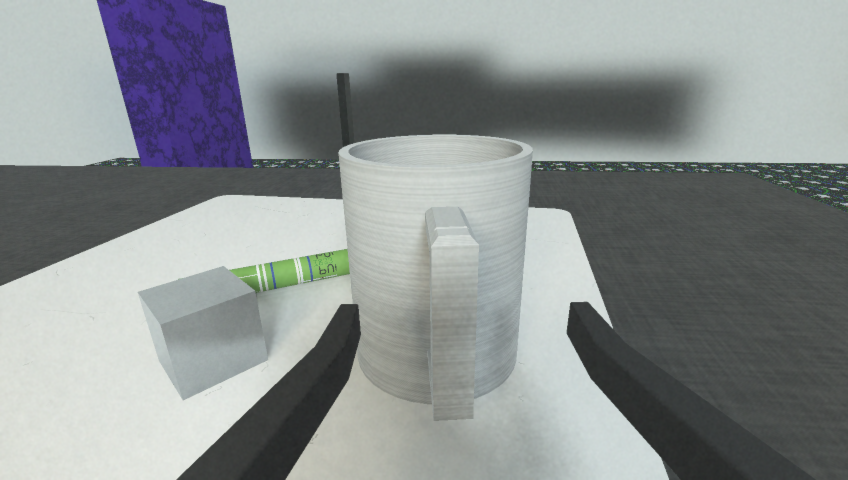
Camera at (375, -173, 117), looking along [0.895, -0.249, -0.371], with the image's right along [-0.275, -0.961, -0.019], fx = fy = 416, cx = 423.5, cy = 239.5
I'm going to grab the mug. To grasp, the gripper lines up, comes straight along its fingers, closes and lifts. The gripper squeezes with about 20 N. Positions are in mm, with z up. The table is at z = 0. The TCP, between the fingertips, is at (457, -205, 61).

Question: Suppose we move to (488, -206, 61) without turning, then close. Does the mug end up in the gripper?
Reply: Yes.
